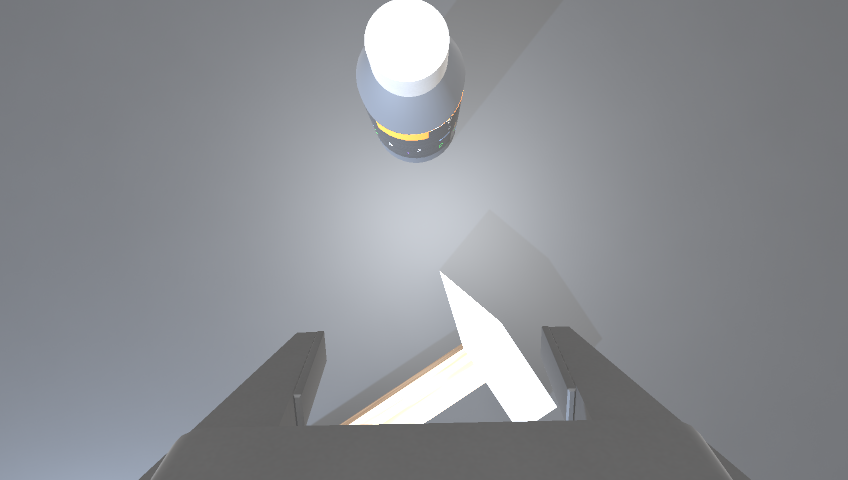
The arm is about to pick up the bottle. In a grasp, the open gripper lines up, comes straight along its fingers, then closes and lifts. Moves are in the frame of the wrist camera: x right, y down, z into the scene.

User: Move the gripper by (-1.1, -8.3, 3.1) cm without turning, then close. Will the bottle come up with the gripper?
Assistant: No.

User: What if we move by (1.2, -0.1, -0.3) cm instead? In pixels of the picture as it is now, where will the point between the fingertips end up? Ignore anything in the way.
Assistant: (477, 342)

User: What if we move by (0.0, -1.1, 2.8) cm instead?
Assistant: (431, 295)

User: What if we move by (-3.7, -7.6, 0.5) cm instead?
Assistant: (304, 78)

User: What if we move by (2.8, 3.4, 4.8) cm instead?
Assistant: (508, 412)

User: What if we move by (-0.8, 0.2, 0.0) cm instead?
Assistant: (404, 348)

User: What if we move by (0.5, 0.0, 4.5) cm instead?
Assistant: (444, 320)

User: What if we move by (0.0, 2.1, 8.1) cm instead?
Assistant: (430, 358)

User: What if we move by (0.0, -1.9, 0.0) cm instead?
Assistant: (433, 275)
